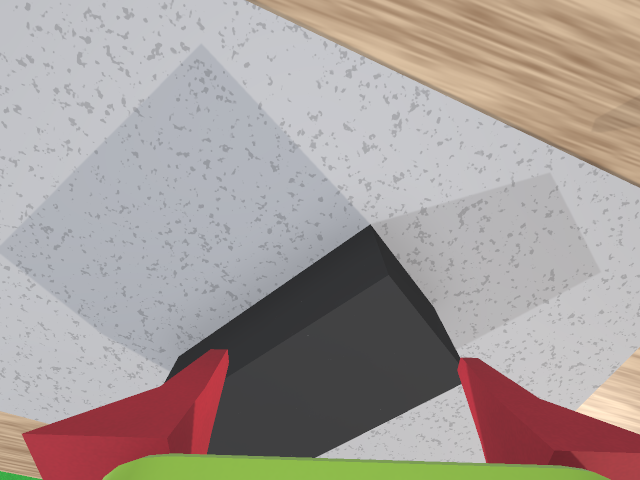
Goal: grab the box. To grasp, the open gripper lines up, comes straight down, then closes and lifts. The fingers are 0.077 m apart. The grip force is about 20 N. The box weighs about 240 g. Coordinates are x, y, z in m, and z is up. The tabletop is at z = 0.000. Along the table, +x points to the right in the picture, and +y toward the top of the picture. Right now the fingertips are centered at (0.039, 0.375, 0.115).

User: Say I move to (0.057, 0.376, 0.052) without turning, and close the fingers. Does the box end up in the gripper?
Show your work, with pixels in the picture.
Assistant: Open fingertips: (295, 263) and (448, 268)
Their height above the table: 0.052 m
Way in: clear.
The fingers overlap it by 0.014 m from their tips.
They meet a corner or a slope.
That's too steep for friction to hold.
Answer: No.

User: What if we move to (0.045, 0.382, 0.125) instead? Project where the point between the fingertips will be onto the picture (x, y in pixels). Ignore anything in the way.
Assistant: (363, 363)

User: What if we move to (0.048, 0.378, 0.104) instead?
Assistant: (366, 329)

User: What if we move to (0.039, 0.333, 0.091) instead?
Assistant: (338, 392)
